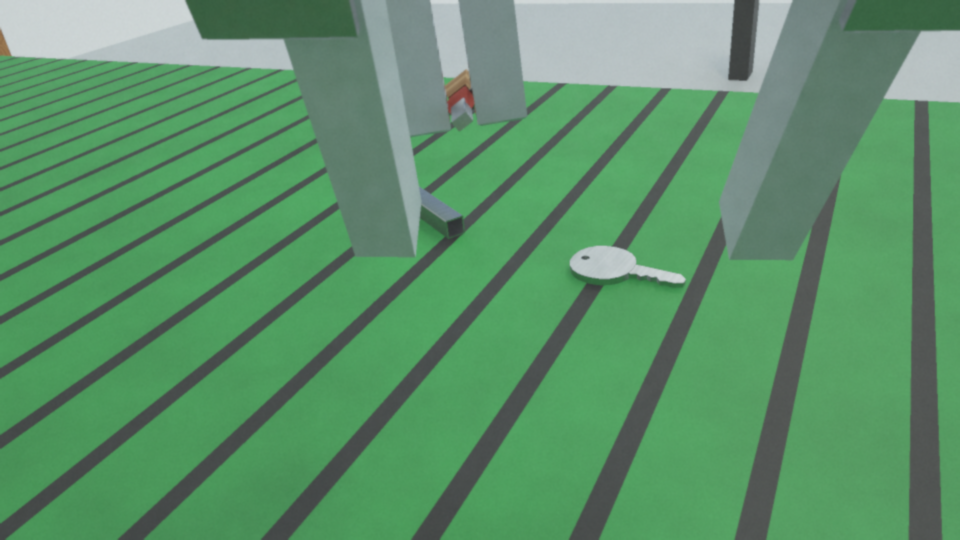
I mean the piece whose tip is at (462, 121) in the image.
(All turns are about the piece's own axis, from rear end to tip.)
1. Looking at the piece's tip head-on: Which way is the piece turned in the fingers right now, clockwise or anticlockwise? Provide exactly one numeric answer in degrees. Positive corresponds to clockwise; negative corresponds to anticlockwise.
-29
